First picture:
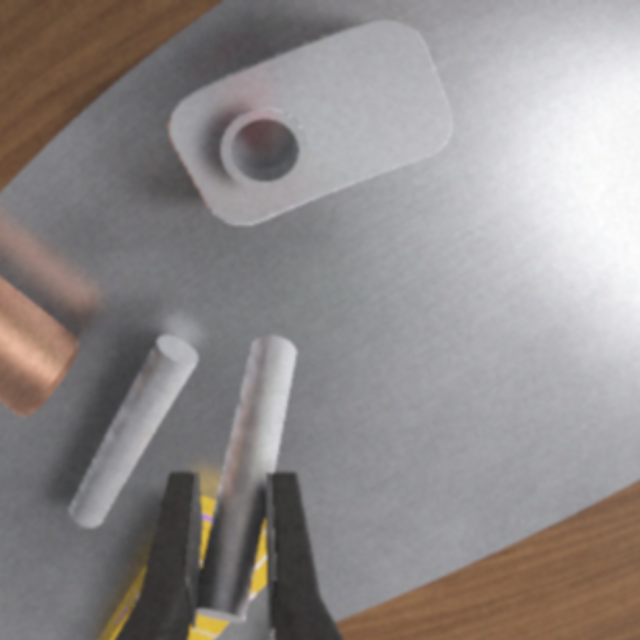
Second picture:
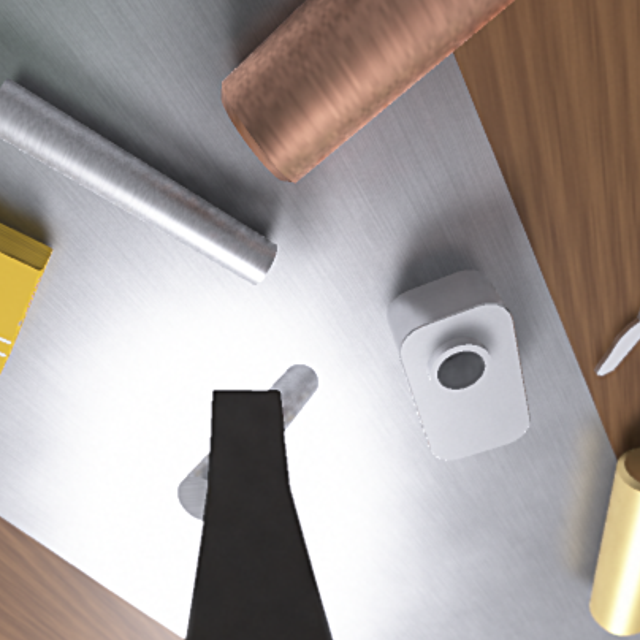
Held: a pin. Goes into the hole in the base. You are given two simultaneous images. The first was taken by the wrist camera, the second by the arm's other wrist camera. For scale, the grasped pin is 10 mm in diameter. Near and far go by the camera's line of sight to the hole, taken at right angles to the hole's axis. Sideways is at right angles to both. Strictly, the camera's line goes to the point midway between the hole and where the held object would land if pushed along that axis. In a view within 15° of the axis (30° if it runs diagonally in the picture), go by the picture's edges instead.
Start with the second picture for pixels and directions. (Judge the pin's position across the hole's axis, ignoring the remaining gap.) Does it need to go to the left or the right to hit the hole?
right

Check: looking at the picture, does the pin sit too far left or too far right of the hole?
Too far left

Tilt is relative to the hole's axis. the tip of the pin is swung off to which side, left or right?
right

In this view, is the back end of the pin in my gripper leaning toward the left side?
Yes

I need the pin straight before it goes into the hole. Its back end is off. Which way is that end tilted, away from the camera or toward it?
Toward the camera.
